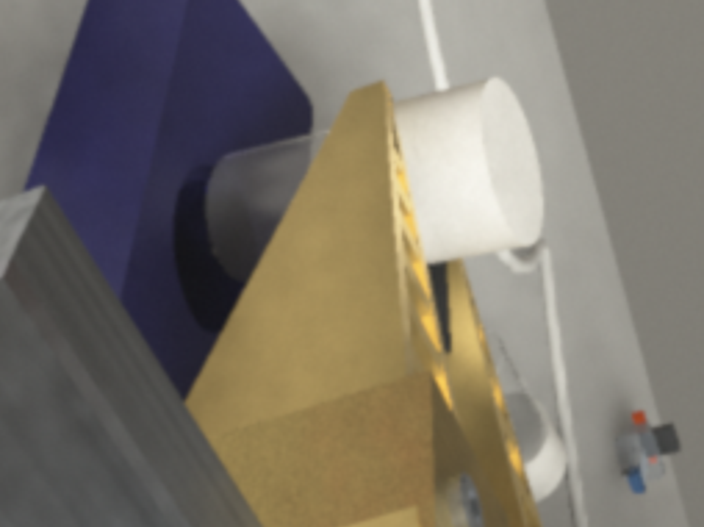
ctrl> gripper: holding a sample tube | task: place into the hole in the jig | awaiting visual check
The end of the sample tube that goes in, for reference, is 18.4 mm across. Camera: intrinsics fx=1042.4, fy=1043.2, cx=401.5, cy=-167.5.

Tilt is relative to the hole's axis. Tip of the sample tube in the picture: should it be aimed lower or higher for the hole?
lower
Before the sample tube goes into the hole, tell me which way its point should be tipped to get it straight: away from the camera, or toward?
Toward
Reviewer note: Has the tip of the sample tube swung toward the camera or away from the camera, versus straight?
The tip has swung 6° away from the camera.
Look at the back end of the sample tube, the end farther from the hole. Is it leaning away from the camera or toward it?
Toward it
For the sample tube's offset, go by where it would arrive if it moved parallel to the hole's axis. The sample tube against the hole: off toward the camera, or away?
away
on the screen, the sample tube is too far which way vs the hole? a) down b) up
b
